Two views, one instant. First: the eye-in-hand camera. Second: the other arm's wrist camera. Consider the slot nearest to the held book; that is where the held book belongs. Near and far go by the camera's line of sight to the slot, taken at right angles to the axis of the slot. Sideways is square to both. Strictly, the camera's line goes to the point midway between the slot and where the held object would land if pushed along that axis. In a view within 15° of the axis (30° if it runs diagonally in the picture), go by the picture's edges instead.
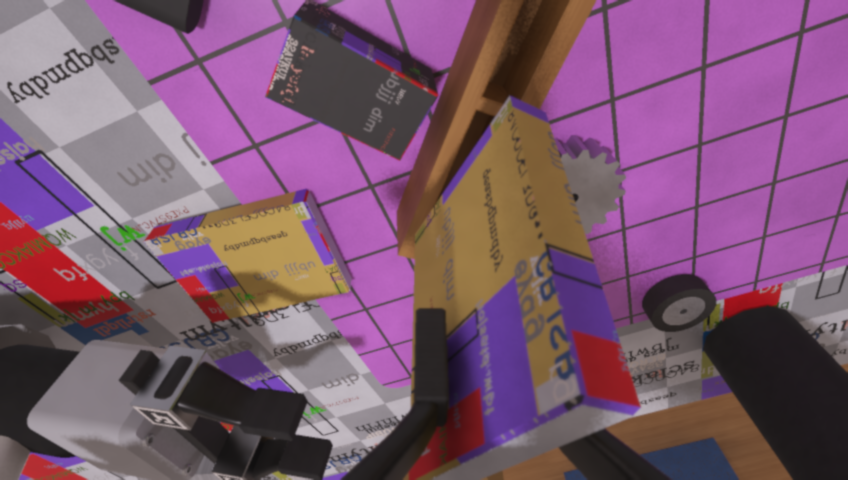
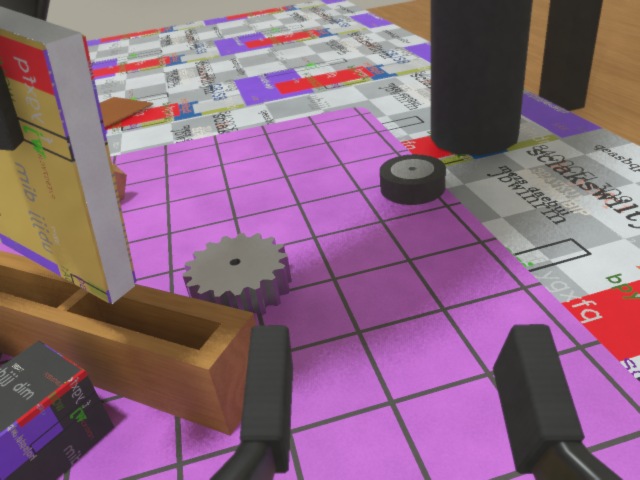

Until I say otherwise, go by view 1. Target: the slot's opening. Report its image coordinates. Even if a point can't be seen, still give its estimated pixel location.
(460, 188)

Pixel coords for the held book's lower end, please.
(471, 179)

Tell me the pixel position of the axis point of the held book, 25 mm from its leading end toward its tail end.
(477, 238)

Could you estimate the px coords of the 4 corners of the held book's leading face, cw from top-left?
(511, 96), (541, 110), (442, 239), (418, 232)

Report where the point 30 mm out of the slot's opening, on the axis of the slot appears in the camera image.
(472, 234)

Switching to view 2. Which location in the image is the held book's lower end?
(58, 259)

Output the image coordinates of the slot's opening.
(140, 315)

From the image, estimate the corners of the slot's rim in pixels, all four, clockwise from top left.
(65, 309), (91, 287), (221, 321), (198, 348)

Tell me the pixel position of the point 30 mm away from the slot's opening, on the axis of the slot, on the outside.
(113, 248)

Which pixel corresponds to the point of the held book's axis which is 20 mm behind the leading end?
(43, 211)

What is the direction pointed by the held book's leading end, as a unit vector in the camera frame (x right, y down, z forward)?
[-0.07, 0.77, 0.64]

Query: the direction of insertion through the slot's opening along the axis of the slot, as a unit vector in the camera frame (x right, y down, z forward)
[0.11, 0.82, 0.56]

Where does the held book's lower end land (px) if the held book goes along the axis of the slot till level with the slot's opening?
(87, 319)

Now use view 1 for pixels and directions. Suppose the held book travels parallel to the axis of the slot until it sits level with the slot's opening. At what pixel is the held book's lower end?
(459, 141)

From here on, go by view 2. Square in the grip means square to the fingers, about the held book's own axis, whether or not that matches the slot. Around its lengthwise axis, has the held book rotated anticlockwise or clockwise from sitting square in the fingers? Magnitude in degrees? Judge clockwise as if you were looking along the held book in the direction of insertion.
26° clockwise

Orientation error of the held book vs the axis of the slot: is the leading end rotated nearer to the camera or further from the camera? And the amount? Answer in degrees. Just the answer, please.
10° further

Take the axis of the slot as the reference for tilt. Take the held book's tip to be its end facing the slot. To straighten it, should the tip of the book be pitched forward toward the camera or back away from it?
The tip should be pitched forward toward the camera.

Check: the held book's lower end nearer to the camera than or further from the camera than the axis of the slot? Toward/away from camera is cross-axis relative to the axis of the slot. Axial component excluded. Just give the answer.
further

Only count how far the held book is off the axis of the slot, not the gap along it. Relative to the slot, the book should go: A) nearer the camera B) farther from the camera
A

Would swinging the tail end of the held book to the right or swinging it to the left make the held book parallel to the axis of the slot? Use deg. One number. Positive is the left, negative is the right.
6

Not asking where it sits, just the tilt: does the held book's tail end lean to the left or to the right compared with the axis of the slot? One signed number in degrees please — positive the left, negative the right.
-6

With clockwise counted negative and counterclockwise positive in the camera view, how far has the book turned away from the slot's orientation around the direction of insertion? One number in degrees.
-5°

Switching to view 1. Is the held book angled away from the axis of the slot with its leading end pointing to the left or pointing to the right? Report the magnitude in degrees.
7° right

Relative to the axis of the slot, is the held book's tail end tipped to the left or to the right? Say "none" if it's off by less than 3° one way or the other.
left
